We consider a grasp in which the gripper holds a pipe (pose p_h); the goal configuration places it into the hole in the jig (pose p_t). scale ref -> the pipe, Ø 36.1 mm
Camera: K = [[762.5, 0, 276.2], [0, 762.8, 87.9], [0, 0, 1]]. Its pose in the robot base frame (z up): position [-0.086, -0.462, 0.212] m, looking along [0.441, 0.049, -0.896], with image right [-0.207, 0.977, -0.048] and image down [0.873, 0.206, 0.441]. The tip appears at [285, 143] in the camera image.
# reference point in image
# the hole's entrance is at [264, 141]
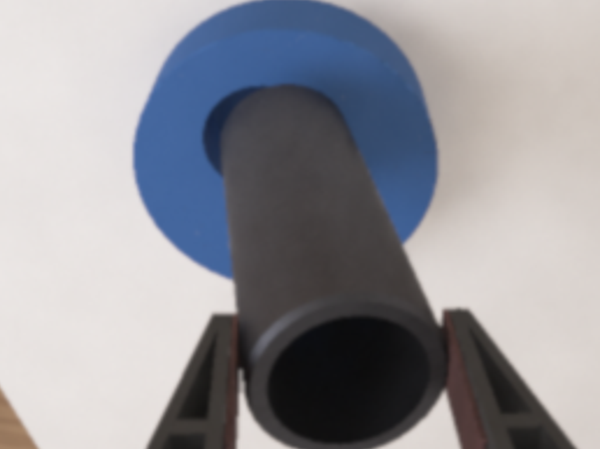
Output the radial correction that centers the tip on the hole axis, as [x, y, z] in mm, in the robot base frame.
[8.1, -5.1, 0.0]

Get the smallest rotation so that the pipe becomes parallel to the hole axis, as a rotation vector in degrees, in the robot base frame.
[8, 5, 0]

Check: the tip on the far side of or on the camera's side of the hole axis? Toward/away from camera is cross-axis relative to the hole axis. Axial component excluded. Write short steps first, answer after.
Tip at [285, 143], hole at [264, 141]
Gap along the axis ≈ 12.9 mm
Pushed straight in, it lands at [286, 121]
Its miss has a component of 21.8 px towards the camera
Scale that way ≈ 2.94 px/mm
Offset = 21.8 / 2.94 = 7.4 mm
Final answer: Camera's side

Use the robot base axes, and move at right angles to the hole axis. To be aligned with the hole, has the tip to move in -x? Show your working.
Move right ≈ -6.1 mm, along [-0.12, 0.99, 0.00]
Move away from the camera ≈ 7.4 mm, along [0.99, 0.12, 0.00]
x: -6.1 × -0.12 + 7.4 × 0.99 = 8.1 mm
Final answer: No

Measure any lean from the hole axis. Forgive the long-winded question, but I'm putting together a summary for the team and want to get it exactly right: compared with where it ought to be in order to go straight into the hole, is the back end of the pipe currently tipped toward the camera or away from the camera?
Toward

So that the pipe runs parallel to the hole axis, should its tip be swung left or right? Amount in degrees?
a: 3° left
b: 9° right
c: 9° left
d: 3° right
b

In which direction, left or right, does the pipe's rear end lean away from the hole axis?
Right
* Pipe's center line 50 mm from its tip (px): [312, 247]
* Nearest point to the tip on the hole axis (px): [261, 164]
